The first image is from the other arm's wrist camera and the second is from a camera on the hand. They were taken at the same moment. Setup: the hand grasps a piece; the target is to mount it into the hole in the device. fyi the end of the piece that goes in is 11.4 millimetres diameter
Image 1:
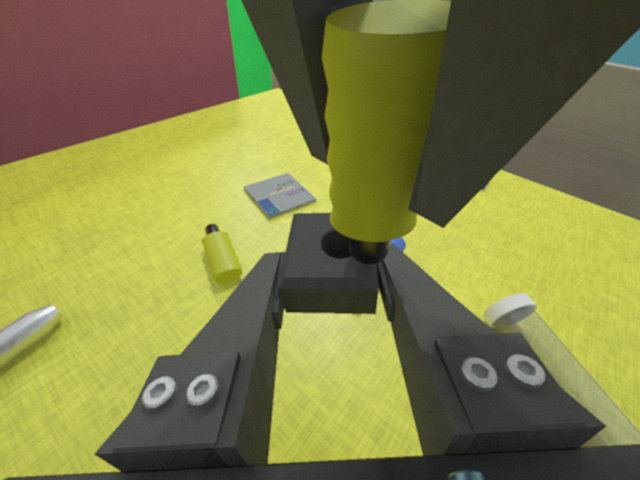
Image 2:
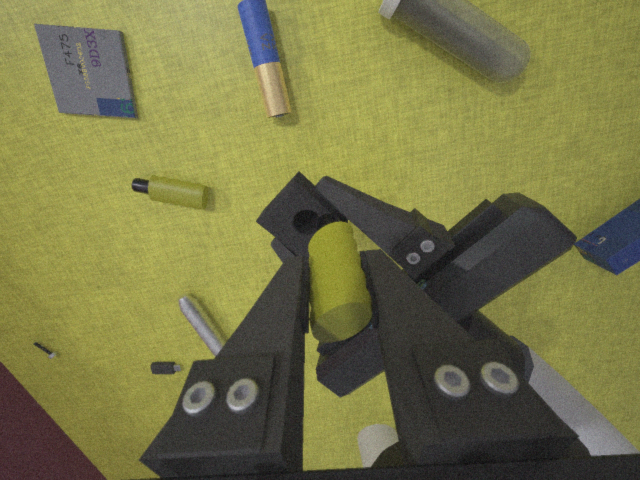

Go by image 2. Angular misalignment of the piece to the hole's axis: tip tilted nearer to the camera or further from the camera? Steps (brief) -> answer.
Tip at (328, 224)
50 mm back along its center line: (339, 311)
If it were straight, that would be at (316, 302)
The difference has a component of 5.4 px further from the camera
At about 2.54 px/mm, that's 5.4 / 2.54 = 2.1 mm
Its rear end leans asin(2.1 / 50) = 2° that way, so its tip points nearer to the camera
Answer: Nearer

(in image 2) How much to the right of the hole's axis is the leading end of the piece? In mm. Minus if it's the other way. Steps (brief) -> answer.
Tip at (328, 224), hole at (307, 223)
Gap along the axis ≈ 3.6 mm
Pushed straight in, it lands at (328, 220)
Its miss has a component of 20.7 px to the right
Scale that way ≈ 2.17 px/mm
Offset = 20.7 / 2.17 = 9.5 mm
Answer: 9.5

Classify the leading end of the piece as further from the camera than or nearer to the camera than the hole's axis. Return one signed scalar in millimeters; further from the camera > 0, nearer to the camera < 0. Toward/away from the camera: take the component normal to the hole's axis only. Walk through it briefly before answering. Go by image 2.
Image 2: tip at (328, 224), hole at (307, 223)
Image 1: tip at (368, 248), hole at (340, 242)
Let g be the gap along the axis, d the offset away from image 2's camera, and s the offset to the right in image 2
s ≈ 9.5 mm
In image 2 it looks -2.2 mm out along the axis: 0.47 g + 0.88 d - 0.07 s = -2.2
In image 1 it looks -2.2 mm out along the axis: 0.7 g - 0.34 d - 0.63 s = -2.2
Solving: g = 3.6 mm, d = -3.7 mm
Answer: -3.7

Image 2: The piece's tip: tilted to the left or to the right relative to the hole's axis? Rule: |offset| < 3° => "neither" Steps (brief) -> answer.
Tip at (328, 224)
50 mm back along its center line: (339, 311)
If it were straight, that would be at (316, 302)
The difference has a component of 24.9 px to the right
At about 3.42 px/mm, that's 24.9 / 3.42 = 7.3 mm
Its rear end leans asin(7.3 / 50) = 8° that way, so its tip points to the left
Answer: Left
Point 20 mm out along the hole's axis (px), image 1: (338, 190)
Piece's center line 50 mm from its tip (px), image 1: (396, 51)
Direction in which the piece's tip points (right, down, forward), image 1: [0.06, 0.59, 0.81]
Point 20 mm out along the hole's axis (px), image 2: (300, 245)
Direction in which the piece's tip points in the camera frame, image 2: [-0.04, -0.57, 0.82]
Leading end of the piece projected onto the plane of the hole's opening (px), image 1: (367, 256)
